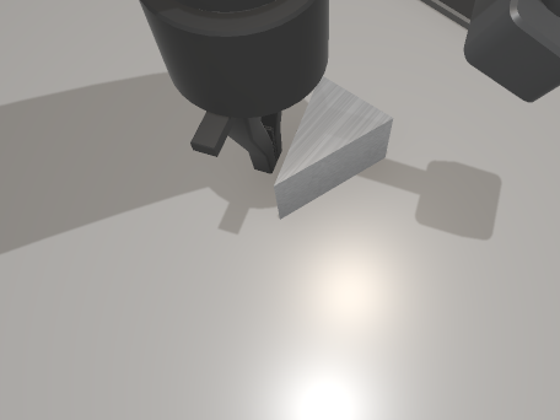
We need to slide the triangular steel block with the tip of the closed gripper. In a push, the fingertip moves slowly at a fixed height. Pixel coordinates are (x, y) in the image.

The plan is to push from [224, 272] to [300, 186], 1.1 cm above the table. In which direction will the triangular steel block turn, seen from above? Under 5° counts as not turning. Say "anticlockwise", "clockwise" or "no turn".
no turn
